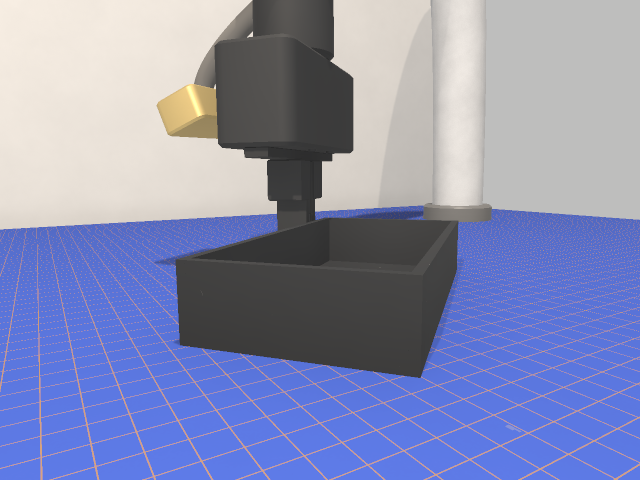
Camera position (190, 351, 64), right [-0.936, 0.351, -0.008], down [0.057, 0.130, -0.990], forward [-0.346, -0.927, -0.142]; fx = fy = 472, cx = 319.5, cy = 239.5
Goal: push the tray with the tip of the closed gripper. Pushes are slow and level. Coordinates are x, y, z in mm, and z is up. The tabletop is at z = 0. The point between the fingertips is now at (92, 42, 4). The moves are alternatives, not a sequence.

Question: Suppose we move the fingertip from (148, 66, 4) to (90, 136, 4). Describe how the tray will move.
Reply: It slides along with almost no turn.

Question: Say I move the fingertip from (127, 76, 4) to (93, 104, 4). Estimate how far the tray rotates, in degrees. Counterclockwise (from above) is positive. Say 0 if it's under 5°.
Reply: -12

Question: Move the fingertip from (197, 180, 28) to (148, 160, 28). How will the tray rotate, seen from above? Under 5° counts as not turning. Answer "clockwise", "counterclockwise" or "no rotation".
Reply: no rotation

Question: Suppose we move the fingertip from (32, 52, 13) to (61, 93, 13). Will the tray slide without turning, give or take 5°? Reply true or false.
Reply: true

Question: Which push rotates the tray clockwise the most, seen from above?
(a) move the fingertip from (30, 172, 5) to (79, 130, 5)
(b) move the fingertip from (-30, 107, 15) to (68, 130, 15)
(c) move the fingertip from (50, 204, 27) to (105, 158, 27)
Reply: (c)

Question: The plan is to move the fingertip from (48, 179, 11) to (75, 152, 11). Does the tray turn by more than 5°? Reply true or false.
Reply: false

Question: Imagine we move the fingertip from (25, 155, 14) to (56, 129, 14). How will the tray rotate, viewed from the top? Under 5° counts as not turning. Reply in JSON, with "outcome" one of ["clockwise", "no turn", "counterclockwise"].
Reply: {"outcome": "counterclockwise"}

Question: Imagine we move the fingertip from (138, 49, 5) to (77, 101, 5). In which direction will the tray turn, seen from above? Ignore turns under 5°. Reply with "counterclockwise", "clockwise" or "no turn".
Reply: clockwise

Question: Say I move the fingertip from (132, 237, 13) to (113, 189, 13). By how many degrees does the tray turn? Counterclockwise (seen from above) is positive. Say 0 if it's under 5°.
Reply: 0

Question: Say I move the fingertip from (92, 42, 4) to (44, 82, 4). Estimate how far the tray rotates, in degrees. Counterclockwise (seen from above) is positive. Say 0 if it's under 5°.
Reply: -27

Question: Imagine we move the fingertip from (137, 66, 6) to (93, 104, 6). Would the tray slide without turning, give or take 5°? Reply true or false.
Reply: false

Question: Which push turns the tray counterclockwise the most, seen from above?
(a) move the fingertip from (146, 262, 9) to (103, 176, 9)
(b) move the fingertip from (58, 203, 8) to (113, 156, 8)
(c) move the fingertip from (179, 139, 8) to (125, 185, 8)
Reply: (c)
